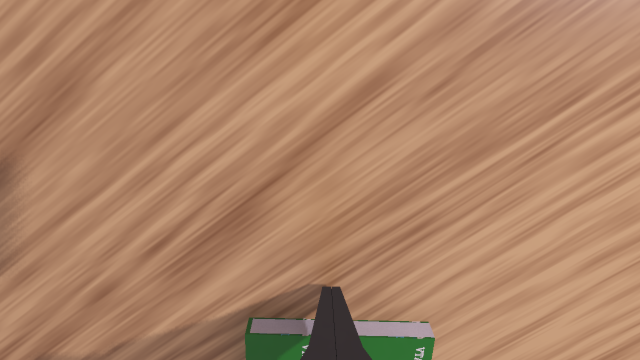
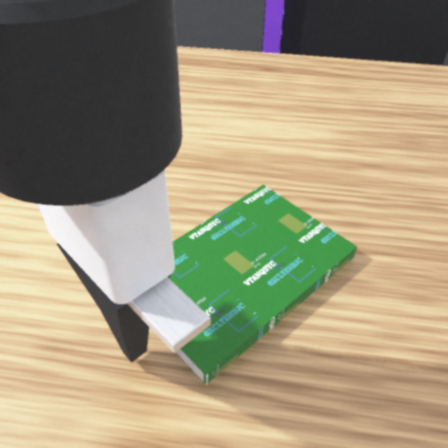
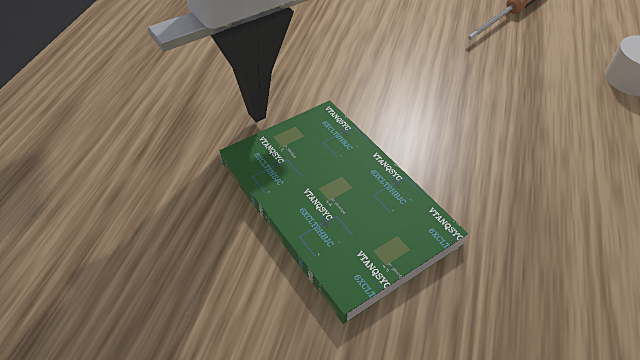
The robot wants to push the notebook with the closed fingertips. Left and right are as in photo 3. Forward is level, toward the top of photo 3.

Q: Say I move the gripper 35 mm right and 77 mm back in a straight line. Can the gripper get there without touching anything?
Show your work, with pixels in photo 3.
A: Path of the gripper's tip: (257, 117) to (305, 206)
Height above the table: 6 mm to 6 mm
After 13 mm, a finger hits the notebook at (273, 125).
Answer: No
